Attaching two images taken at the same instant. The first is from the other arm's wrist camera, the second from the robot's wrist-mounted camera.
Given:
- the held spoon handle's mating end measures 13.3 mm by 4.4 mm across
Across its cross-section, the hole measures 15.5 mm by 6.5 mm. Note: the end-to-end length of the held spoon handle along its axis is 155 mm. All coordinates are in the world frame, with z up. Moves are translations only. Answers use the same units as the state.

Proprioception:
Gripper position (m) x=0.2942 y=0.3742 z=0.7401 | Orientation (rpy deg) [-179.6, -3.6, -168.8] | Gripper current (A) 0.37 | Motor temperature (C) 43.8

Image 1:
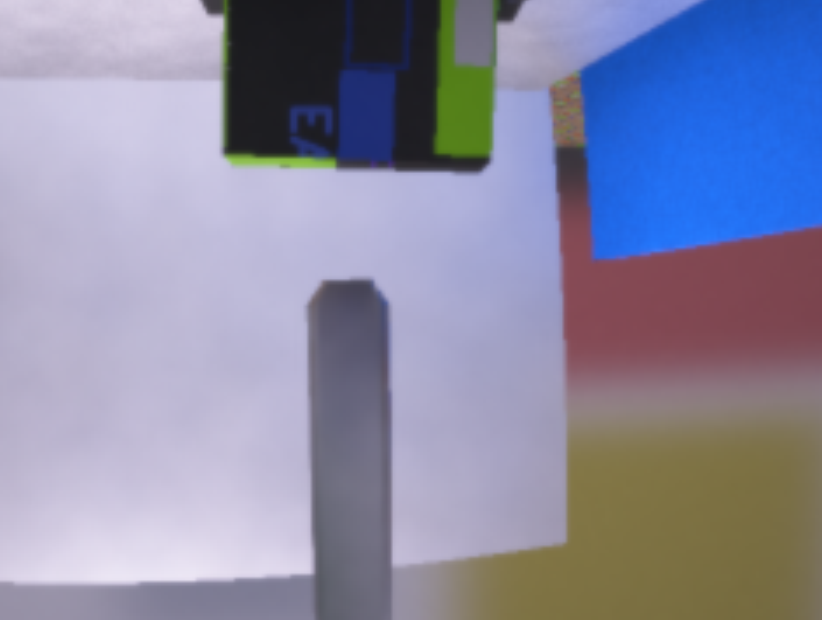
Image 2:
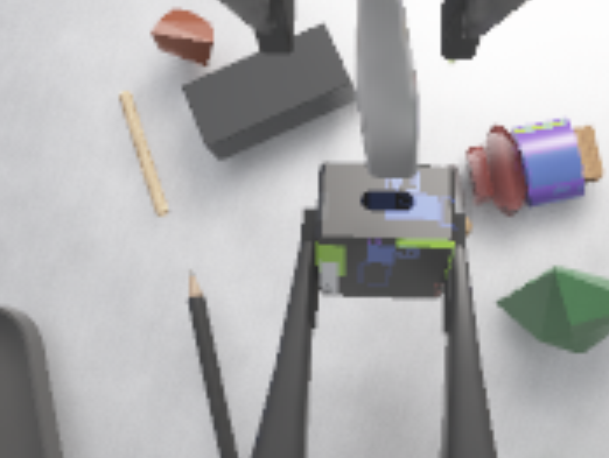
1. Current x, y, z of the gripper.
x=0.2942 y=0.3742 z=0.7401

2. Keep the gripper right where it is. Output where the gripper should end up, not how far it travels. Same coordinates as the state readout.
x=0.2942 y=0.3742 z=0.7401
